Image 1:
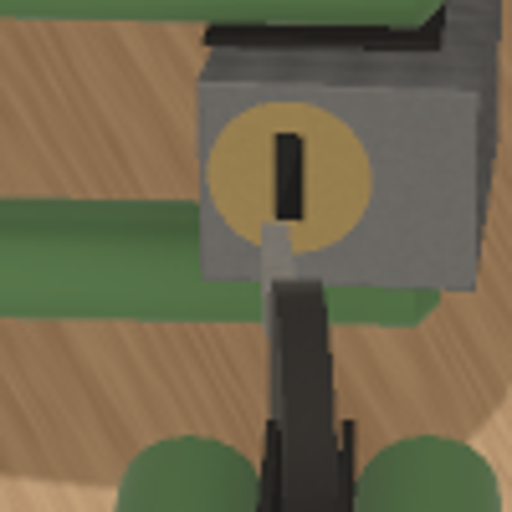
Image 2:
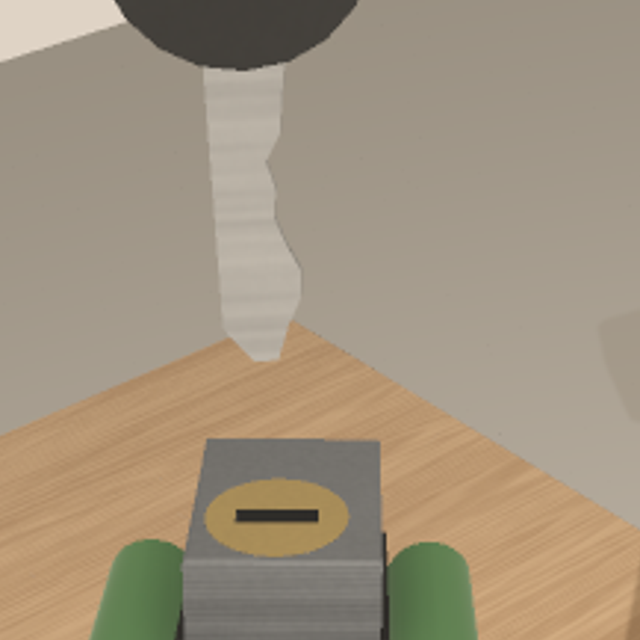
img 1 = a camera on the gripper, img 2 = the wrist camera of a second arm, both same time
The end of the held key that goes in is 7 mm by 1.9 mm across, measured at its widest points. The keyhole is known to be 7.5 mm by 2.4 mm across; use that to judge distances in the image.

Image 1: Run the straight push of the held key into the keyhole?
Not yet. Tilt the held key's tail end 9.2° to the left and 7.5° further from the camera, pivoting on its tip. Move the held key 1 mm to the left and 1 mm further from the camera. Then slide it straight in.
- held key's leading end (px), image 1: (273, 252)
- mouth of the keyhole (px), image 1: (289, 177)
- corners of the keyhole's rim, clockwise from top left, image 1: (274, 133), (304, 134), (304, 221), (275, 220)
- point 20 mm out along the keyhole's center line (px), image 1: (251, 291)
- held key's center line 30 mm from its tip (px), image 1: (296, 429)
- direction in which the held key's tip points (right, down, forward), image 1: [-0.13, -0.26, 0.96]
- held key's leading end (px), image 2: (267, 358)
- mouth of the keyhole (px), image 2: (277, 516)
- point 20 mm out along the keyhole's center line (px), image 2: (276, 312)
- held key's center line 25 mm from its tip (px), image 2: (246, 66)
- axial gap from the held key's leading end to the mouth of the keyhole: 15 mm
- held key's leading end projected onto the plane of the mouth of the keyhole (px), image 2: (268, 510)
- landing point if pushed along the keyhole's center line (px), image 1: (300, 168)
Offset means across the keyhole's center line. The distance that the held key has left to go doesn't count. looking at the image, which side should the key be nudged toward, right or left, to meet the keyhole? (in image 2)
right
